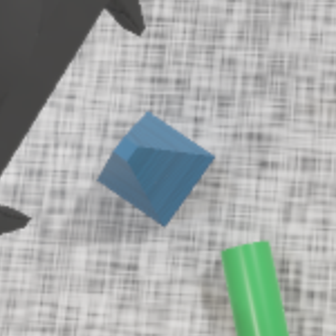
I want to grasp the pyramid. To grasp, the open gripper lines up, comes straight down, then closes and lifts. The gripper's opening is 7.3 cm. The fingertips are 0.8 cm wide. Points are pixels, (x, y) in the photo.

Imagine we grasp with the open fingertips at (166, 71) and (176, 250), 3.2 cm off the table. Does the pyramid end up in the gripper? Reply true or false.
false
